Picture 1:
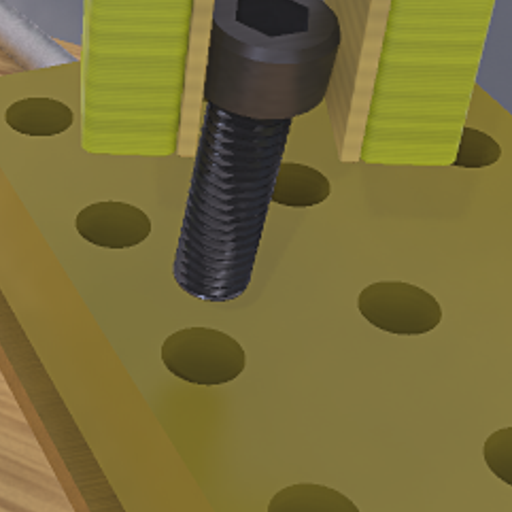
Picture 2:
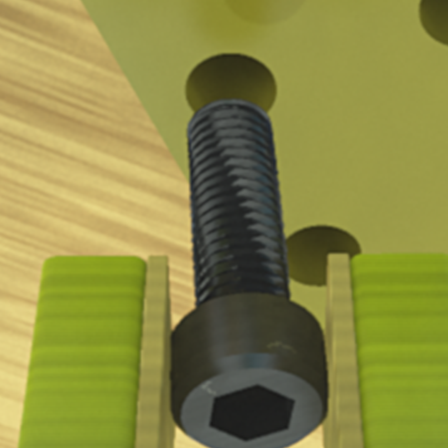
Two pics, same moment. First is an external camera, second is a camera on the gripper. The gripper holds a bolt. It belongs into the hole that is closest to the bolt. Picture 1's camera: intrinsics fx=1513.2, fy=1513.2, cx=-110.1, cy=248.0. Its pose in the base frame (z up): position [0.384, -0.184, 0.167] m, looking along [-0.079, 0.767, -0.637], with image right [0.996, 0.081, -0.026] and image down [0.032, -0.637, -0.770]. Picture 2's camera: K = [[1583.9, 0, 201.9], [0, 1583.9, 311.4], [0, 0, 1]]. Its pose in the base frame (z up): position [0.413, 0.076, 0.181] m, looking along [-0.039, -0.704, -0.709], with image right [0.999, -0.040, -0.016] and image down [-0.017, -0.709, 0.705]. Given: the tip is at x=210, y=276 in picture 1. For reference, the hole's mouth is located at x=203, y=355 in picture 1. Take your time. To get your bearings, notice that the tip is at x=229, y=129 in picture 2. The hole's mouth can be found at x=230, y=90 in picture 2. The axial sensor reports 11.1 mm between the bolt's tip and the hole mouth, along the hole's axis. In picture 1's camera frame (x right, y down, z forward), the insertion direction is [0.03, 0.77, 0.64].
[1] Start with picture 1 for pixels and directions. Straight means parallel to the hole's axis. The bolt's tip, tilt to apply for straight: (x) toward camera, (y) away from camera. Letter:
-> x
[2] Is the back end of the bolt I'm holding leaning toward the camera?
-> Yes.
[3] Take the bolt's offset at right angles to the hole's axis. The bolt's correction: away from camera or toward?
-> Toward the camera.
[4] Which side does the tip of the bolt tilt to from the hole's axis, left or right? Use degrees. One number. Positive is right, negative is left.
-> -3.7
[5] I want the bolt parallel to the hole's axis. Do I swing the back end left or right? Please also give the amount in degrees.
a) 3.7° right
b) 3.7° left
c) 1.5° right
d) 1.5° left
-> b
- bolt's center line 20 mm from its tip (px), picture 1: x=238, y=156
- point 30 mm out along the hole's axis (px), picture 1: x=229, y=172
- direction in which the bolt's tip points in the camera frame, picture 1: [-0.02, 0.72, 0.69]
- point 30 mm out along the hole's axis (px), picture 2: x=229, y=263
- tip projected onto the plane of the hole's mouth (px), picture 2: x=230, y=70
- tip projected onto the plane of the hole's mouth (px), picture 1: x=201, y=340
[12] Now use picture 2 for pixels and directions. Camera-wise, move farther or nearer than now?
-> Farther
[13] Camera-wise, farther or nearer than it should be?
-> Nearer
